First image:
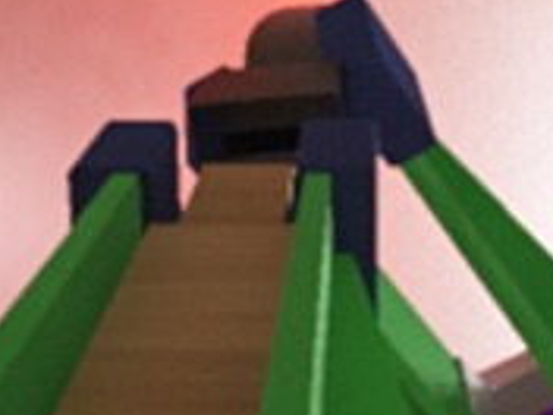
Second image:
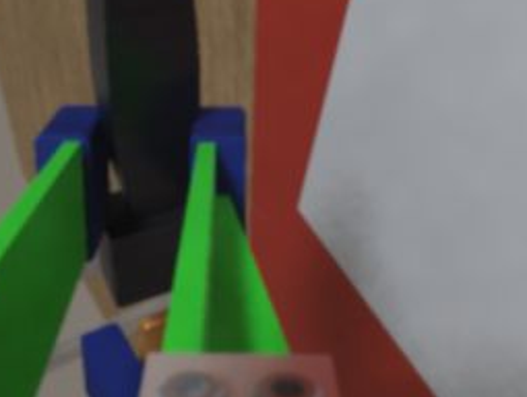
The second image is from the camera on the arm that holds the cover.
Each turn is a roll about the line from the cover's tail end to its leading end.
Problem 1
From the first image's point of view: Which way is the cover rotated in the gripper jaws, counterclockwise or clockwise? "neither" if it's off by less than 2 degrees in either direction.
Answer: clockwise
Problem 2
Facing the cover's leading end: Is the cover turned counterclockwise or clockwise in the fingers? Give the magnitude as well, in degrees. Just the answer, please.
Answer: clockwise, 24.8 degrees
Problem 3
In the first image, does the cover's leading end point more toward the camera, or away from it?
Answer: toward
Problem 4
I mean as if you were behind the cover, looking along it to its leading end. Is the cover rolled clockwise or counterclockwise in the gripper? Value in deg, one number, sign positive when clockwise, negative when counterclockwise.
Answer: -24.8
